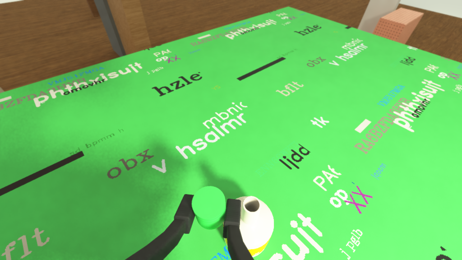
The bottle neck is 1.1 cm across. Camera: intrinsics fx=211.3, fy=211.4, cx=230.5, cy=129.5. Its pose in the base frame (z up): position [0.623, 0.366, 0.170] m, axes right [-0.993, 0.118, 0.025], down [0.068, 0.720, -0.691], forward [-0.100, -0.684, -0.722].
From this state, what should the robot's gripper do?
Tilt the grasped lid's top 4.2 degrees away from the camera, pivoting on its lower end. Move the grasped lid 23.2 mm right and 8.3 mm away from the camera. Then guide it straight on.

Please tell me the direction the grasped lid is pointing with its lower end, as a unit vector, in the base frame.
[-0.03, -0.07, -1.00]
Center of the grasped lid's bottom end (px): (211, 213)
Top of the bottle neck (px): (252, 204)
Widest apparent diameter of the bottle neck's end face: 19 px
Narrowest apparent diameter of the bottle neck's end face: 17 px
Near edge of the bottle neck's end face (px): (251, 213)
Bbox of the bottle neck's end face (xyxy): [242, 195, 261, 213]
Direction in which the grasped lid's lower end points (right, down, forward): [0.00, 0.64, 0.77]
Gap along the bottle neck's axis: 2.0 mm
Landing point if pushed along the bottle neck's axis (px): (211, 215)
